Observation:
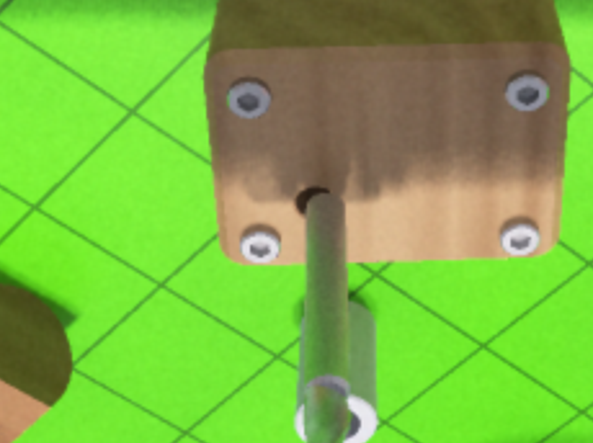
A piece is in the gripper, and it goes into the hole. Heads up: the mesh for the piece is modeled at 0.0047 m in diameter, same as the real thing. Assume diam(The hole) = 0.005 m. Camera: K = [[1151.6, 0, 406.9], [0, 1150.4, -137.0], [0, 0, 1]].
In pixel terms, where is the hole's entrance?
(315, 204)
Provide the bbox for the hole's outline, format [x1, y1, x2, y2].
[295, 188, 335, 219]
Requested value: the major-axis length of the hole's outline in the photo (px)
40 px
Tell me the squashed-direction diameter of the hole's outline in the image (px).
31 px
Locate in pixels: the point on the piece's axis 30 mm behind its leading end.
(327, 420)
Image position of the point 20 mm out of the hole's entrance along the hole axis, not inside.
(308, 333)
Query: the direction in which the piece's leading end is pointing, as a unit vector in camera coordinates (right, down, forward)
[-0.07, -0.43, 0.90]
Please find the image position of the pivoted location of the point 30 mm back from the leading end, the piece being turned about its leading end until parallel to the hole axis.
(317, 420)
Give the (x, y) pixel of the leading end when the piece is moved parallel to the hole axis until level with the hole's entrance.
(326, 191)
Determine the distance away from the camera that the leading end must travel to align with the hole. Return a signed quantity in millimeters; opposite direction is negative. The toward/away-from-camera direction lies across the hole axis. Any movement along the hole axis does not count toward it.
2
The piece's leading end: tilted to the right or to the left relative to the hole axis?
Left
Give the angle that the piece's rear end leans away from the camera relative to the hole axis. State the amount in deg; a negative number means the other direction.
0
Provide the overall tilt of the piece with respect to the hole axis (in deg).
2°
